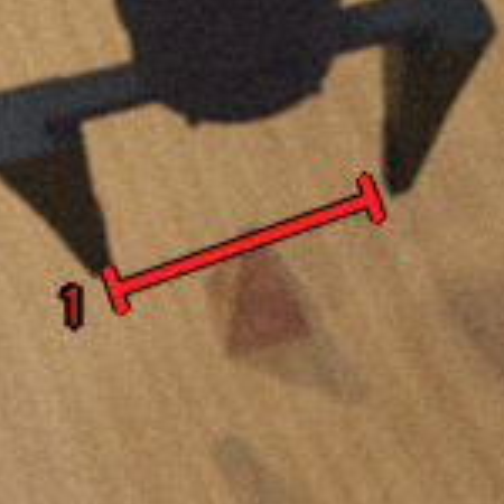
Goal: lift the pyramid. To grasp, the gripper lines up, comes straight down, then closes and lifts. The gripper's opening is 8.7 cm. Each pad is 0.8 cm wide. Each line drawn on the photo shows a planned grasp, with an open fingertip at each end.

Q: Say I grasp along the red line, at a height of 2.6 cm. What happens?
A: It's held firmly, and lifts cleanly.
